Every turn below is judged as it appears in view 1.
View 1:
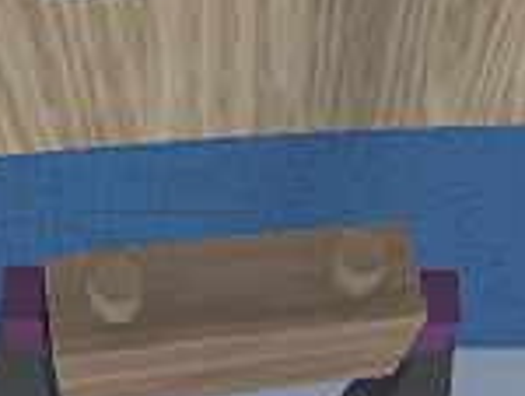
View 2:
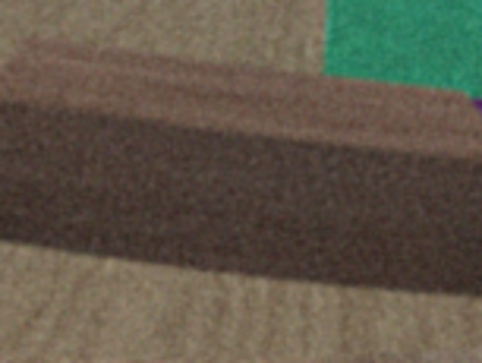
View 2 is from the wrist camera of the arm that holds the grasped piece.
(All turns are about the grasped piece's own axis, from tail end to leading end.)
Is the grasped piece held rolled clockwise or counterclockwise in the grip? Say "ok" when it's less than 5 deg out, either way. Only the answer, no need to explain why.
Counterclockwise
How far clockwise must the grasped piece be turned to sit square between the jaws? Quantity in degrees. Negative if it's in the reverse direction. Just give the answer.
8
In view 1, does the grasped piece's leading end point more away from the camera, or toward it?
Toward
